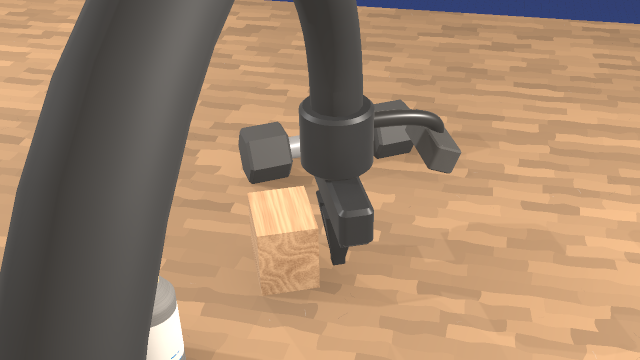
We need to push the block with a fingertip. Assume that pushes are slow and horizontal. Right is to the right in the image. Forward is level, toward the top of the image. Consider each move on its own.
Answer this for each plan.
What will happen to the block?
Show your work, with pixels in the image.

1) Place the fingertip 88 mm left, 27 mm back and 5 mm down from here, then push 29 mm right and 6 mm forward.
Center of mass: [283, 239]
Path: [239, 285] to [272, 280]
Looking along the push, its line passes 22 mm right of the center of mass.
Pushing on the right turns it counterclockwise.
Answer: It slides, and turns counterclockwise by about 10° (seen from above).

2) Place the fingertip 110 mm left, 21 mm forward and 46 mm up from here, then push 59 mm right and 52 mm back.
Center of mass: [283, 239]
Path: [216, 208] to [278, 242]
Looking along the push, its line passes 27 mm right of the center of mass.
Pushing on the right turns it counterclockwise.
Answer: It slides, and turns counterclockwise by about 30° (seen from above).
